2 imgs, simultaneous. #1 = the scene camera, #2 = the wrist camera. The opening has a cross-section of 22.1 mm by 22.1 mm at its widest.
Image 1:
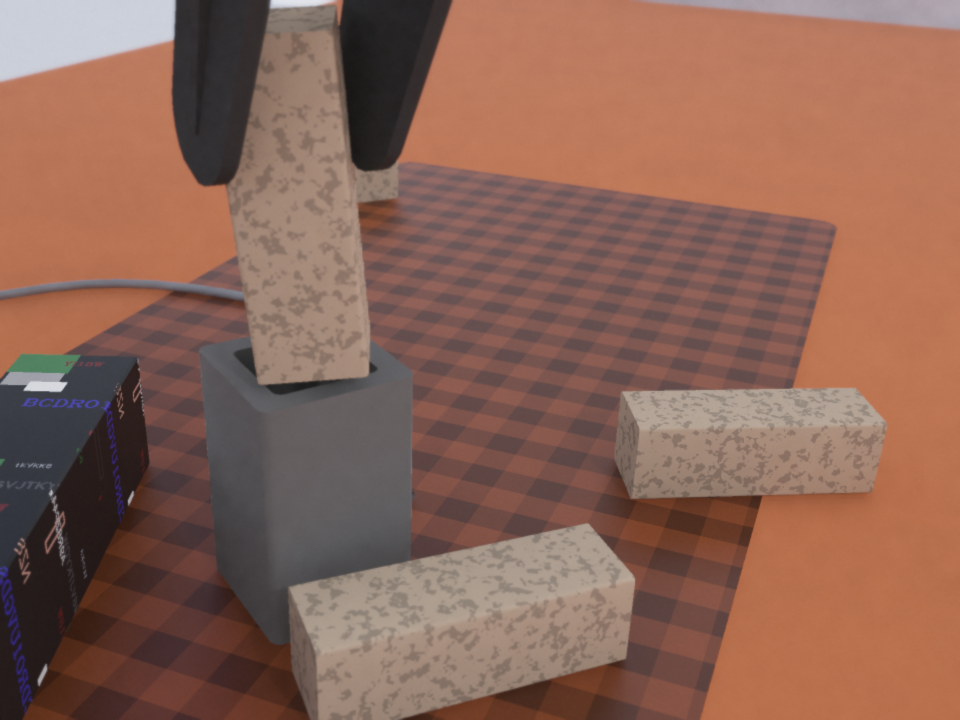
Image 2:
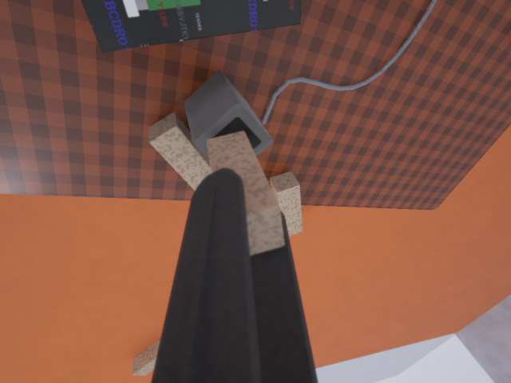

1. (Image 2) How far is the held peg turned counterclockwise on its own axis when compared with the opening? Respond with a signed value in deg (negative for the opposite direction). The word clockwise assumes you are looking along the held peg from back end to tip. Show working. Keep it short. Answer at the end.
Across its tip, its midline runs from (210, 157) to (248, 147)
Matched to the opening, that would run from (215, 164) to (243, 140)
So it's rolled about 29° clockwise
Answer: -29
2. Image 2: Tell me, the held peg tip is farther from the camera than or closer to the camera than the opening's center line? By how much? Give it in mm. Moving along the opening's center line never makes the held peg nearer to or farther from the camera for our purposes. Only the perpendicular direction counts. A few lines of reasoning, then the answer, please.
Image 2: tip at (229, 152), opening at (235, 142)
Image 1: tip at (316, 354), opening at (304, 361)
Let g be the gap along the axis, d the offset away from image 2's camera, and s the offset to the right in image 2
s ≈ -4.9 mm
In image 2 it looks 3.4 mm out along the axis: 0.53 g + 0.84 d + 0.03 s = 3.4
In image 1 it looks 1.2 mm out along the axis: 0.9 g + 0.04 d + 0.43 s = 1.2
Solving: g = 3.6 mm, d = 2.0 mm
Answer: Farther, 2.0 mm
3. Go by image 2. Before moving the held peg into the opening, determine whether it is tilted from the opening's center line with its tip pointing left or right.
Right
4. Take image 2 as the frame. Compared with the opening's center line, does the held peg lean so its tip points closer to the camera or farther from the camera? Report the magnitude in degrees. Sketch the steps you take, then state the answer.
Tip at (229, 152)
50 mm back along its center line: (247, 211)
If it were straight, that would be at (256, 217)
The difference has a component of 7.8 px closer to the camera
At about 1.71 px/mm, that's 7.8 / 1.71 = 4.6 mm
Its back end leans asin(4.6 / 50) = 5° that way, so its tip points farther from the camera
Answer: Farther, 5°
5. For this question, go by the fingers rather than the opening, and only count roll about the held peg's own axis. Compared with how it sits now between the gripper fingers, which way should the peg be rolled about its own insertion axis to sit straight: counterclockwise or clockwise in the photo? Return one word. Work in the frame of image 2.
counterclockwise
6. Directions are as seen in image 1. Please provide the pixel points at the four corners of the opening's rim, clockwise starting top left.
(229, 351), (329, 330), (381, 370), (276, 396)
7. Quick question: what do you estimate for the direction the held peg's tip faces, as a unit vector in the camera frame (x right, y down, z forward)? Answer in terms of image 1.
[0.04, 0.87, 0.49]
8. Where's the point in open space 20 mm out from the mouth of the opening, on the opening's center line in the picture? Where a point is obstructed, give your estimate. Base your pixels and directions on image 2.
(244, 163)
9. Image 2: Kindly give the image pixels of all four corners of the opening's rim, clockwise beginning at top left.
(206, 143), (237, 115), (262, 142), (232, 166)
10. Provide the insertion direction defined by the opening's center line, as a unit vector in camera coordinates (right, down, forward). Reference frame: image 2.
[-0.29, -0.62, 0.73]
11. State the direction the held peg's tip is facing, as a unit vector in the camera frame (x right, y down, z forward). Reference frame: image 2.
[-0.23, -0.57, 0.79]
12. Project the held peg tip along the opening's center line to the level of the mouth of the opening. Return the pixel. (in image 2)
(228, 149)
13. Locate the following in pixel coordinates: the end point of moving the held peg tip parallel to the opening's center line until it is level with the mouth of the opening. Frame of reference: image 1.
(316, 371)
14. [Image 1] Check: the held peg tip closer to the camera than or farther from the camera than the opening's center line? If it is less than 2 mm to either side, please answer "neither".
Closer
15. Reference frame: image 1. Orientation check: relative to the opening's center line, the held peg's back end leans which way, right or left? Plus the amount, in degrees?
Left, 5°
